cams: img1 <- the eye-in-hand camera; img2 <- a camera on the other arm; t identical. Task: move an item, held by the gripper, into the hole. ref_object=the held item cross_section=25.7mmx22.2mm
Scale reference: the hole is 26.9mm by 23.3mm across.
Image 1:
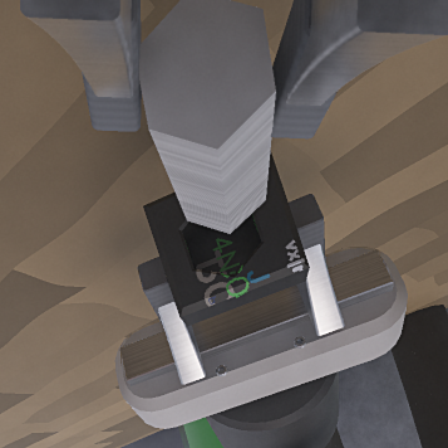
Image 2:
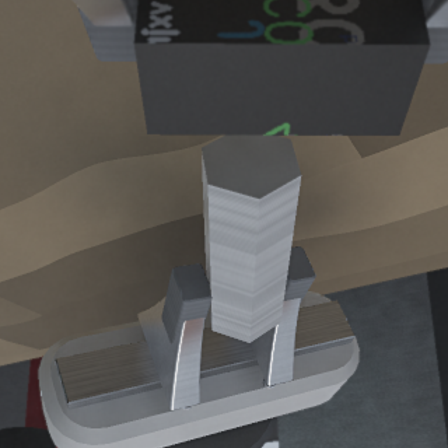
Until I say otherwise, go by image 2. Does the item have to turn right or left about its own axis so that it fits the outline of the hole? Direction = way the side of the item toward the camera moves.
Left
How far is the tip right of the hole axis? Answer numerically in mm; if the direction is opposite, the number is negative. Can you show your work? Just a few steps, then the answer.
Tip at [250, 161], hole at [274, 68]
Gap along the axis ≈ 27.2 mm
Pushed straight in, it lands at [256, 57]
Its miss has a component of 19.3 px left
Scale that way ≈ 5.09 px/mm
Offset = 19.3 / 5.09 = 3.8 mm
Final answer: -3.8
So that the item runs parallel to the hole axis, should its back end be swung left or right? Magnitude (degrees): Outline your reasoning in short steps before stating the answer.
Tip at [250, 161]
50 mm back along its center line: [244, 293]
If it were straight, that would be at [244, 280]
The difference has a component of 1.3 px right
At about 3.17 px/mm, that's 1.3 / 3.17 = 0.4 mm
Its back end leans asin(0.4 / 50) = 0° that way
Final answer: 0 degrees
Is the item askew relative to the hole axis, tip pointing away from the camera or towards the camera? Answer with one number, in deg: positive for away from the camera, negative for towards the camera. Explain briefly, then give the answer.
Tip at [250, 161]
50 mm back along its center line: [244, 293]
If it were straight, that would be at [244, 280]
The difference has a component of 13.1 px towards the camera
At about 2.68 px/mm, that's 13.1 / 2.68 = 4.9 mm
Its back end leans asin(4.9 / 50) = 6° that way, so its tip points away from the camera
Final answer: 6
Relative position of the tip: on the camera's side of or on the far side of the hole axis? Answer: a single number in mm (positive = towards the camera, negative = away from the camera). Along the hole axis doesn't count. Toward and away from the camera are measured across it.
-2.7
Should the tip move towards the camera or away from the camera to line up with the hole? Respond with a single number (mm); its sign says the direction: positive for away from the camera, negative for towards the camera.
-2.7
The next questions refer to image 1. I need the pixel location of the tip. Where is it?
[221, 186]
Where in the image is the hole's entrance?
[220, 235]
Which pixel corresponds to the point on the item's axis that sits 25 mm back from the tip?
[216, 150]
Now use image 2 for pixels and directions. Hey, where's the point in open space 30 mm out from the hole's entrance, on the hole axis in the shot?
[265, 179]
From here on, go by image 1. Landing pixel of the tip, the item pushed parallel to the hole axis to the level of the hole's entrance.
[228, 222]
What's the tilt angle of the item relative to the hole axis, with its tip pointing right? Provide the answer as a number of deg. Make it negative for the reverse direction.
-1
